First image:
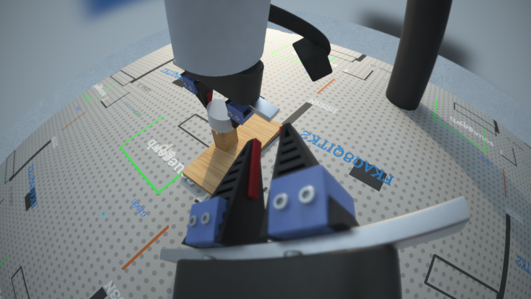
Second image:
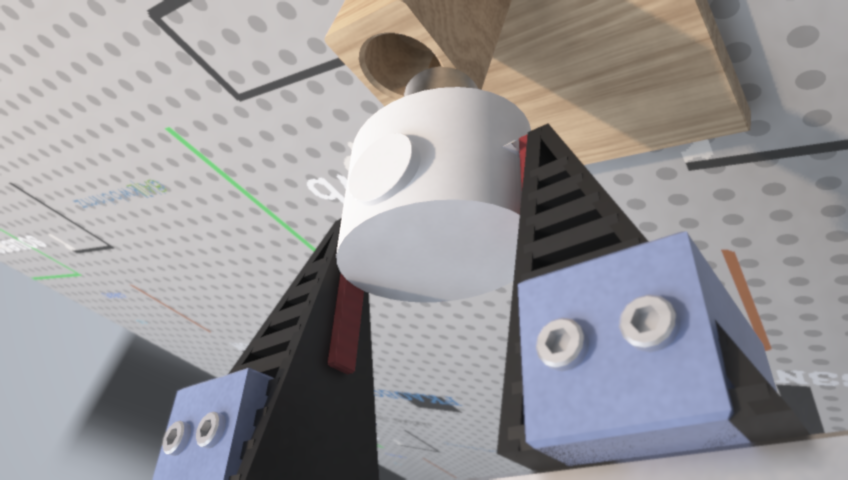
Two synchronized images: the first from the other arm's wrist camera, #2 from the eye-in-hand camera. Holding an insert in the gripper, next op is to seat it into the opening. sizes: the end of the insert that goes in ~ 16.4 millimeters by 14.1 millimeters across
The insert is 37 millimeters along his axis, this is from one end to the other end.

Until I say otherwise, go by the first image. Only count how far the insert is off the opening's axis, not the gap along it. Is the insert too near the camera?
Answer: Yes
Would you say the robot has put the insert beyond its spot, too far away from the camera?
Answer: No
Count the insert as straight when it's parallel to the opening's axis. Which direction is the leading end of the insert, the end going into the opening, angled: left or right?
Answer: left
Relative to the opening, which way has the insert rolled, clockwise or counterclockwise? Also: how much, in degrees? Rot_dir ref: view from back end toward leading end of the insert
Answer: 1 degree clockwise
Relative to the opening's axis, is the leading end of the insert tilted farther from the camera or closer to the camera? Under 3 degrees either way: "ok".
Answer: farther
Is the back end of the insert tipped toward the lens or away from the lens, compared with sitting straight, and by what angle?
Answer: Toward the lens, 14°
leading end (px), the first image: (222, 129)
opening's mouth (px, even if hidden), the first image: (223, 125)
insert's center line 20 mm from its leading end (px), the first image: (221, 119)
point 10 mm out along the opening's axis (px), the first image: (221, 119)
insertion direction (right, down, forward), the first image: [0.03, 0.66, 0.75]
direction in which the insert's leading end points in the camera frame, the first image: [-0.11, 0.49, 0.87]
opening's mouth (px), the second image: (401, 69)
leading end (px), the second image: (441, 95)
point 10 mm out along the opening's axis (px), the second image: (385, 108)
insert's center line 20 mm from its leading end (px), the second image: (438, 175)
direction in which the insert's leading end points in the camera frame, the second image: [0.04, -0.82, 0.56]
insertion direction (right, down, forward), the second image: [0.29, -0.83, 0.48]
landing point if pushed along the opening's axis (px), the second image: (444, 88)
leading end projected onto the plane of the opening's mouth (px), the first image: (222, 130)
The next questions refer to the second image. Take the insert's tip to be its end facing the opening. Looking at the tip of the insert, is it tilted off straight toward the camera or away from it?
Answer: Away
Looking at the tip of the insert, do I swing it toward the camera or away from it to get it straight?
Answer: Toward
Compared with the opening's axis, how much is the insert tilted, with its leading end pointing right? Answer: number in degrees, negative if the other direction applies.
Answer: -12
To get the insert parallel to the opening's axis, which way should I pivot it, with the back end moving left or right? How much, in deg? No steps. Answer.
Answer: 12 degrees left
